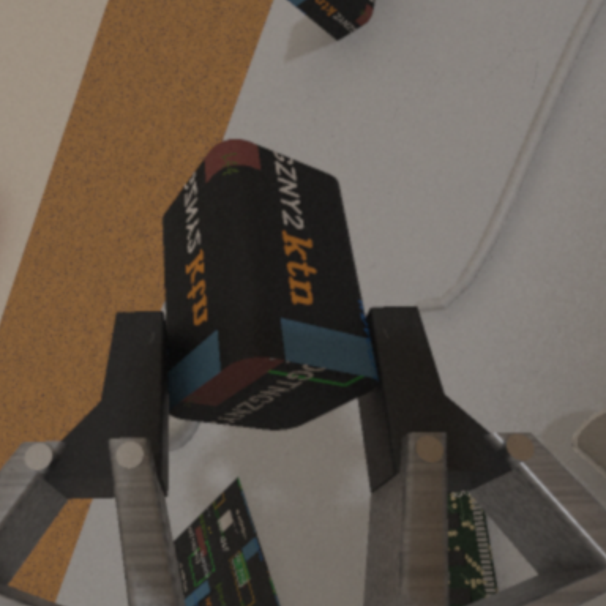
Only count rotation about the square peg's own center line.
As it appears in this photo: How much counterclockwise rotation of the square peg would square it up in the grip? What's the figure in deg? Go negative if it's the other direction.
30
